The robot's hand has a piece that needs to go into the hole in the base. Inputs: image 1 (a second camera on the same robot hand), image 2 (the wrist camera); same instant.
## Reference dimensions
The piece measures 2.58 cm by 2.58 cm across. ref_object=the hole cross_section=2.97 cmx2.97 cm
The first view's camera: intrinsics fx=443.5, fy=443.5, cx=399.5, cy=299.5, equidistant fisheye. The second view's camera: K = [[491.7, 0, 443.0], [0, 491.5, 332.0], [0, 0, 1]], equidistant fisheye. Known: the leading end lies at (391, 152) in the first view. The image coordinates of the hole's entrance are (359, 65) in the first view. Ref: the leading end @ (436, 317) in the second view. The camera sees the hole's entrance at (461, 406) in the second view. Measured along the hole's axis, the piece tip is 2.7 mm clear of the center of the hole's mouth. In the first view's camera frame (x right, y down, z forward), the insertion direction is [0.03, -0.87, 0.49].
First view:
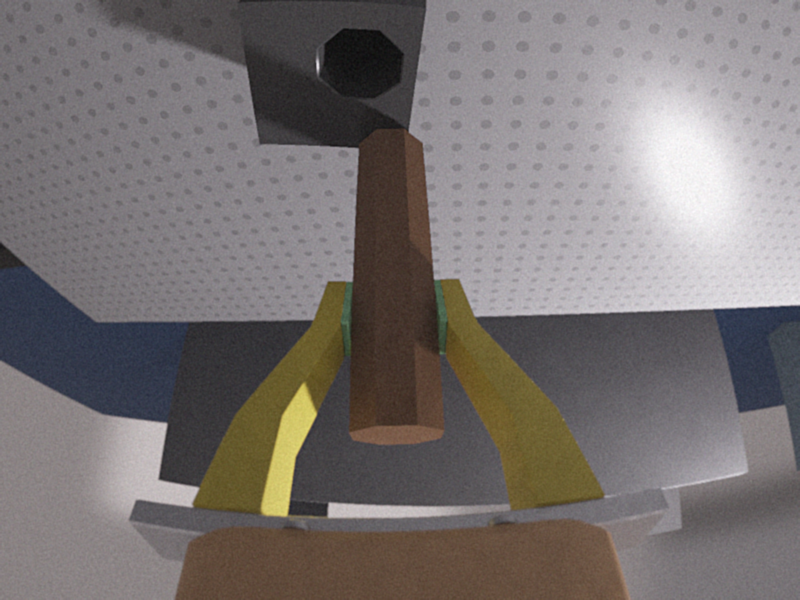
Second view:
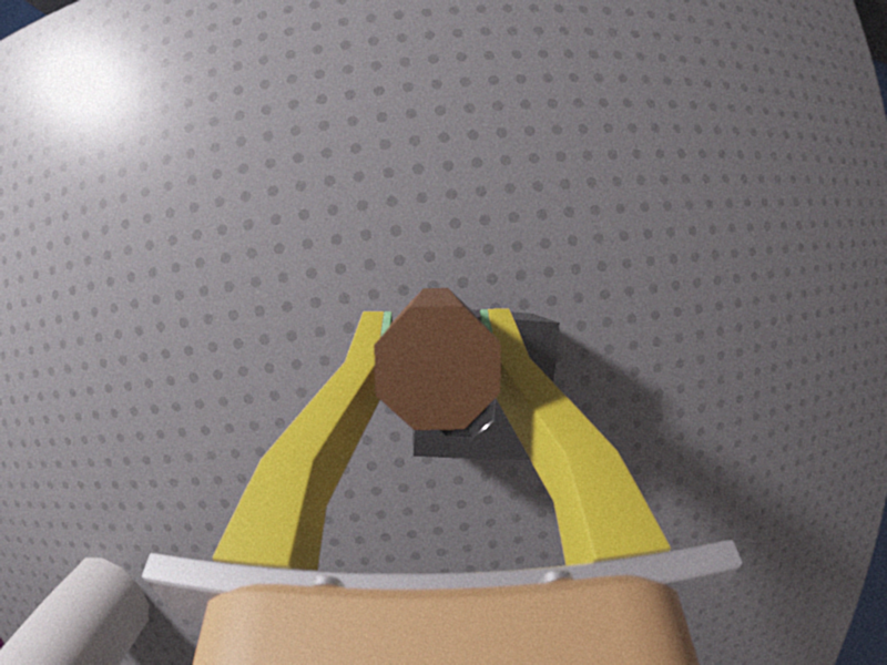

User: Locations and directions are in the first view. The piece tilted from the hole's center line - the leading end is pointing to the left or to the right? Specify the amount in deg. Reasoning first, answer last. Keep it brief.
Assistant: Leading end at (391, 152)
50 mm back along its center line: (392, 250)
If it were straight, that would be at (384, 250)
The difference has a component of 7.8 px to the right
At about 2.91 px/mm, that's 7.8 / 2.91 = 2.7 mm
Its back end leans asin(2.7 / 50) = 3° that way, so its leading end points to the left
Final answer: Left, 3°
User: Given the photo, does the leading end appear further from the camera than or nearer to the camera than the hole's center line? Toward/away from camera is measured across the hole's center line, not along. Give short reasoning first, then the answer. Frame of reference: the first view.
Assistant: The first view: leading end at (391, 152), hole at (359, 65)
The second view: leading end at (436, 317), hole at (461, 406)
Let g be the gap along the axis, d the offset away from the first view's camera, and s the offset to the right in the first view
s ≈ 15.7 mm
In the first view it looks 33.4 mm out along the axis: 0.52 g + 0.85 d - 0.08 s = 33.4
In the second view it looks -39.3 mm out along the axis: 0.29 g - 0.85 d - 0.44 s = -39.3
Solving: g = 2.8 mm, d = 39.1 mm
Final answer: Further
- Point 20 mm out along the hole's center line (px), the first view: (353, 96)
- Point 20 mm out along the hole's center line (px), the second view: (466, 419)
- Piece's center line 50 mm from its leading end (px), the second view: (436, 331)
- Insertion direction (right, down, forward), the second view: [-0.07, -0.12, 0.99]
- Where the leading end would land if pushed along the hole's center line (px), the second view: (436, 317)
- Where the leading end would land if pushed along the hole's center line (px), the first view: (391, 148)
